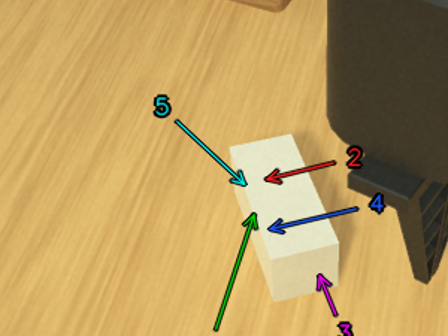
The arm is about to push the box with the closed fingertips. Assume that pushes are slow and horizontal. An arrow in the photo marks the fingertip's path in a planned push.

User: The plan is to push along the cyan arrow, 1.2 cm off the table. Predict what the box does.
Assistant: It slides along with almost no turn.
